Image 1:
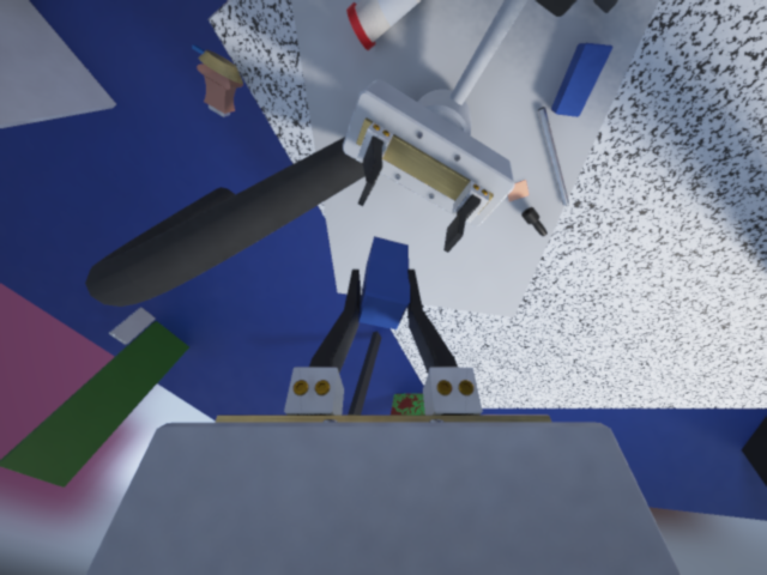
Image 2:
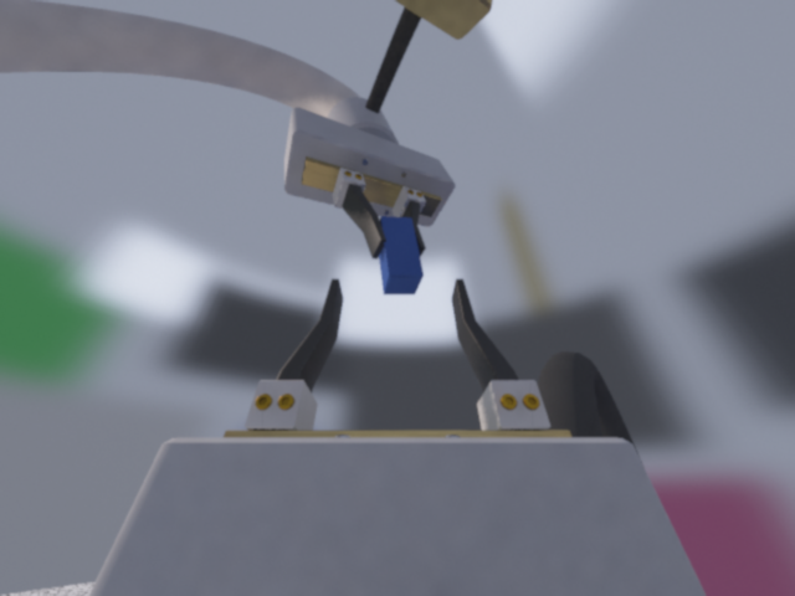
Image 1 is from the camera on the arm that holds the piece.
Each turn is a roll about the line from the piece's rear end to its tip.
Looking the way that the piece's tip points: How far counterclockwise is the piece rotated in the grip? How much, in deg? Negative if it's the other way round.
-14.7
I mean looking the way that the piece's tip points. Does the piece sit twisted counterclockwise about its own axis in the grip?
no
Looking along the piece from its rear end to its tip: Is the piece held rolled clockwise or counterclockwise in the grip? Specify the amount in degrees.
clockwise, 14.7 deg
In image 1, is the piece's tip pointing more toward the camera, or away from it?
away
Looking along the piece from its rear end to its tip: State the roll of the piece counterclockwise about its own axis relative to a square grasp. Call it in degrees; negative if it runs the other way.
-14.7
